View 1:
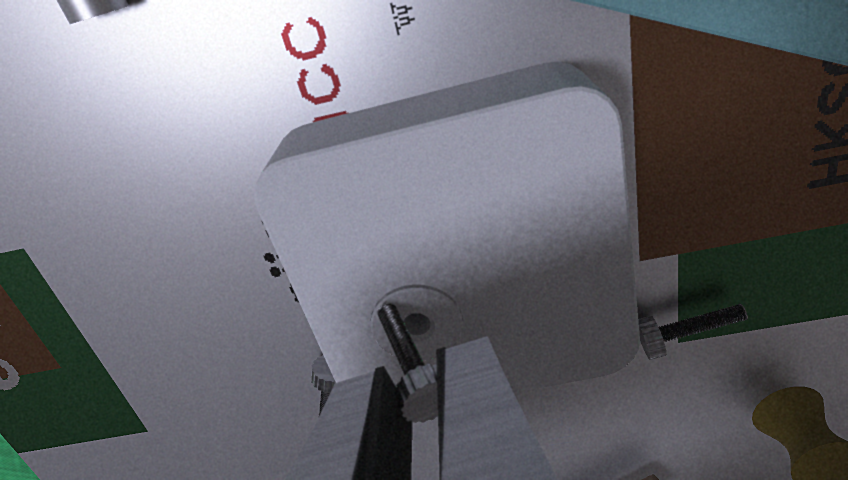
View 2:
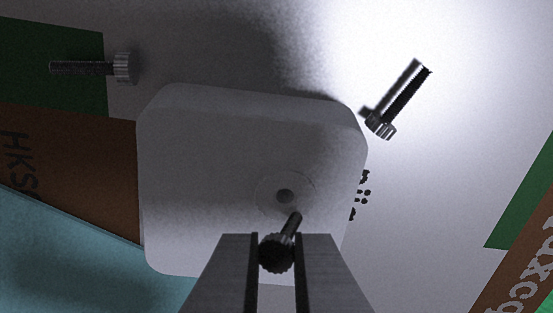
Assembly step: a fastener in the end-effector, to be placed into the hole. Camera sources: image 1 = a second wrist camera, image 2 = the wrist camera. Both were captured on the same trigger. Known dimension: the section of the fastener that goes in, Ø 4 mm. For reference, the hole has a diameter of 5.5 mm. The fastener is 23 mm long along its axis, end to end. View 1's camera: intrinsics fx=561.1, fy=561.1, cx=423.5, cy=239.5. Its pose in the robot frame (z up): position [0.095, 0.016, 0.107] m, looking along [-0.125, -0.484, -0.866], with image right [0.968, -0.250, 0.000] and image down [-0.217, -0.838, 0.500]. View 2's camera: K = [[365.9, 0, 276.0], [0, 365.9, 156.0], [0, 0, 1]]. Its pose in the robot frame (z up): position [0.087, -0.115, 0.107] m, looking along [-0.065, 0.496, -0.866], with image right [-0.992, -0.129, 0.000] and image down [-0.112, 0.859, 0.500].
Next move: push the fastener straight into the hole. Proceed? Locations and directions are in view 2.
Not yet. Swing the fastener's tail end 16 degrees to the right and 15 degrees further from the camera, pivoting on its tip. Move the fastener 3.1 mm to the left and 6.7 mm nearer to the camera. Then push it straight in.
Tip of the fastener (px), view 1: (386, 310)
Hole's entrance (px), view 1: (416, 327)
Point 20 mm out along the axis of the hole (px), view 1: (415, 403)
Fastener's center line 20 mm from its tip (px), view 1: (423, 388)
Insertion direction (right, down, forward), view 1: [0.00, -0.50, 0.87]
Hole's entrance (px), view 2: (285, 198)
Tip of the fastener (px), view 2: (296, 217)
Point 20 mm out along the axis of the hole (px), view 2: (286, 246)
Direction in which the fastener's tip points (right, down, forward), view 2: [0.29, -0.27, 0.92]
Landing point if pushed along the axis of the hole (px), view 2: (296, 215)
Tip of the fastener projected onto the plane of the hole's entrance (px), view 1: (387, 307)
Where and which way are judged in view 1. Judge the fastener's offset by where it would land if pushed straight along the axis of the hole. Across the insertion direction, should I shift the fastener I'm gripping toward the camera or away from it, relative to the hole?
I should shift it away from the camera.
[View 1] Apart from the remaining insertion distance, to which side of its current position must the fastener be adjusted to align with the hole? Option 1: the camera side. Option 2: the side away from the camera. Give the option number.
2
